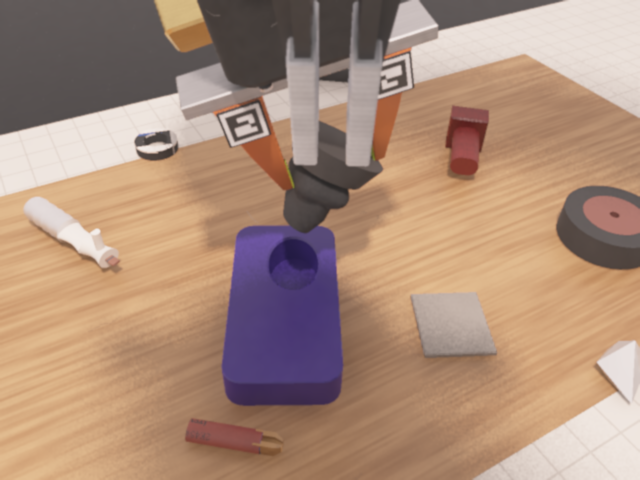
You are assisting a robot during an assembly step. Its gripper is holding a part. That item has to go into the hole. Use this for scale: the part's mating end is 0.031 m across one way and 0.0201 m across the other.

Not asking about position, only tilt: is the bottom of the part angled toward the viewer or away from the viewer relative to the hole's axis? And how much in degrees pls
15° toward
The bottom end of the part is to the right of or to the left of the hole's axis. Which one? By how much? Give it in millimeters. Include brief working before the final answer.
Bottom at (296, 220), hole at (293, 261)
Gap along the axis ≈ 21.4 mm
Pushed straight in, it lands at (296, 253)
Its miss has a component of 3.4 px to the right
Scale that way ≈ 2.04 px/mm
Offset = 3.4 / 2.04 = 1.7 mm
Answer: 1.7 mm right
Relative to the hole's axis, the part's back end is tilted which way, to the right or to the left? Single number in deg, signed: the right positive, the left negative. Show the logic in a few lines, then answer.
Bottom at (296, 220)
30 mm back along its center line: (326, 166)
If it were straight, that would be at (296, 168)
The difference has a component of 30.1 px to the right
At about 2.26 px/mm, that's 30.1 / 2.26 = 13.3 mm
Its back end leans asin(13.3 / 30) = 26° that way, so its bottom points to the left
Answer: 26
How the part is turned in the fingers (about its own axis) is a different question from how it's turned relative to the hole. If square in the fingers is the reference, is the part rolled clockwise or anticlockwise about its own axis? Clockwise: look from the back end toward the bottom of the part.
anticlockwise
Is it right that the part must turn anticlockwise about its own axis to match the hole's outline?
no
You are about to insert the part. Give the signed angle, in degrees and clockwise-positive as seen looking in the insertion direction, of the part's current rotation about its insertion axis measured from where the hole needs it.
-8°
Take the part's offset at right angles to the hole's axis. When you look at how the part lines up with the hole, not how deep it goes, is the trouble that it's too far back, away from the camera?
Yes
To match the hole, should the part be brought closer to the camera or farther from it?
Closer
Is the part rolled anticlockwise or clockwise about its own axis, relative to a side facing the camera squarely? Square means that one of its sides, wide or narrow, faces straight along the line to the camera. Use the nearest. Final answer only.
anticlockwise
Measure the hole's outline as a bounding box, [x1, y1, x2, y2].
[268, 237, 318, 288]
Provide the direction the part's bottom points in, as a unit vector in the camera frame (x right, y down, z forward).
[-0.45, 0.80, 0.40]
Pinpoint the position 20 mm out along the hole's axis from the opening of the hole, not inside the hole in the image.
(293, 231)
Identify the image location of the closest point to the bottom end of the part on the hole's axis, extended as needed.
(293, 229)
